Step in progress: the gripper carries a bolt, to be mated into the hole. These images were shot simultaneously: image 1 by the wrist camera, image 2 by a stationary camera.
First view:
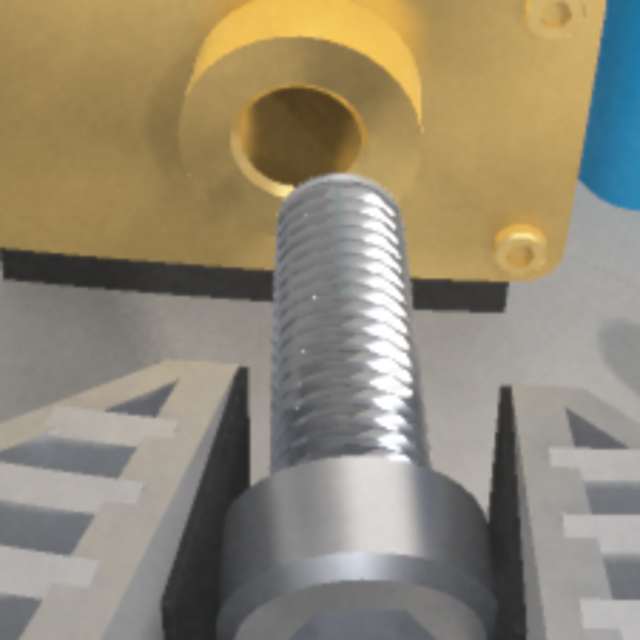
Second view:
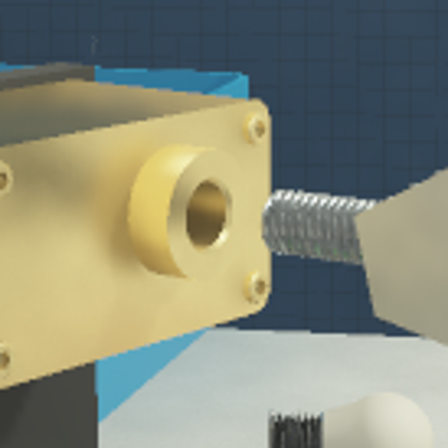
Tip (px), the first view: (339, 221)
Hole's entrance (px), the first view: (299, 143)
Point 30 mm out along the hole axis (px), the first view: (275, 348)
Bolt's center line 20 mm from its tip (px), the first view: (345, 373)
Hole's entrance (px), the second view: (209, 215)
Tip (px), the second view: (276, 220)
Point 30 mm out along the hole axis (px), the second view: (341, 236)
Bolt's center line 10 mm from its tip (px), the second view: (322, 227)
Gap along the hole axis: 12.3 mm
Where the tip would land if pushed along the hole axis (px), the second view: (224, 212)
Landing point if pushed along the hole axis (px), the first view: (344, 147)

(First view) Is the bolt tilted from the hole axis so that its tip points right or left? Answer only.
Left

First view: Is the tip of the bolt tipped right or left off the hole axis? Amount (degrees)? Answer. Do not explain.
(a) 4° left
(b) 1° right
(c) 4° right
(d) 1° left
a

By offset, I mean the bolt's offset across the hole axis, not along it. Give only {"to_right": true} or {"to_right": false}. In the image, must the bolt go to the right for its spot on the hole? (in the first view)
{"to_right": false}

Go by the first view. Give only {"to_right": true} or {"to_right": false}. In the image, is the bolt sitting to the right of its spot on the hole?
{"to_right": true}

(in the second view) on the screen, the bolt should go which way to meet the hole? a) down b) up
a

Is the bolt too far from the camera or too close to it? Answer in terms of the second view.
Too far from the camera, by 4.4 mm.
